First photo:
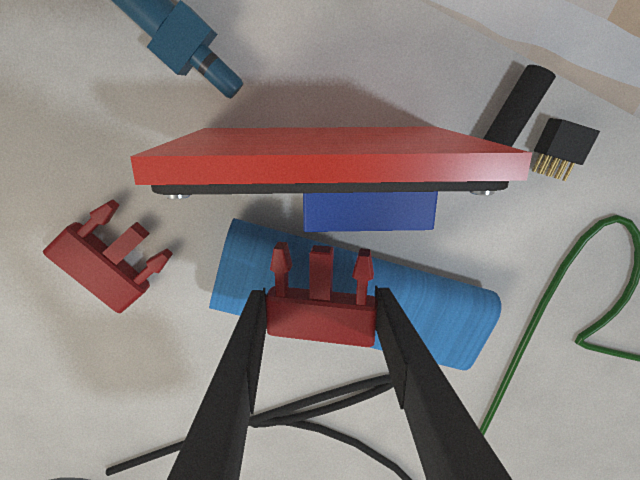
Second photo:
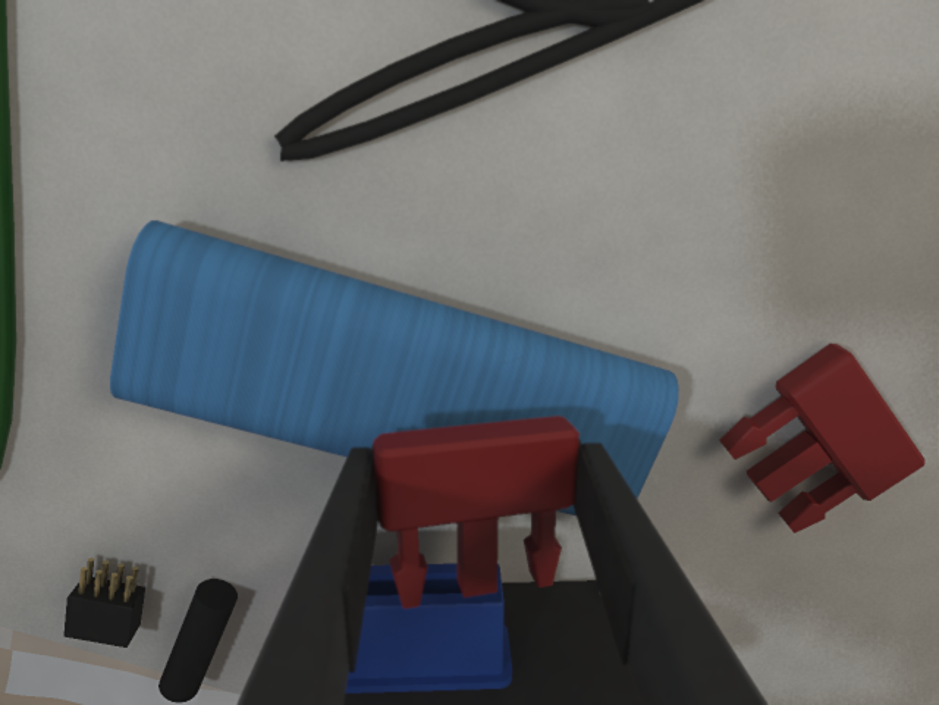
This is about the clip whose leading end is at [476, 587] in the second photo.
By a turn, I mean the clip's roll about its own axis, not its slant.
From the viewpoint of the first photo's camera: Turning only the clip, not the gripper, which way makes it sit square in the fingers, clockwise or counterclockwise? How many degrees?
counterclockwise, 12°
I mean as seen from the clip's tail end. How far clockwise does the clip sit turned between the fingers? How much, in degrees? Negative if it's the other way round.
-12
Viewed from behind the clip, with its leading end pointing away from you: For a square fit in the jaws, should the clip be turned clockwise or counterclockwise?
clockwise
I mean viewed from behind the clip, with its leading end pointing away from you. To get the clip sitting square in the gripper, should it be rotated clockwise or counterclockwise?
clockwise
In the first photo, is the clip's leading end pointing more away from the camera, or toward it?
toward
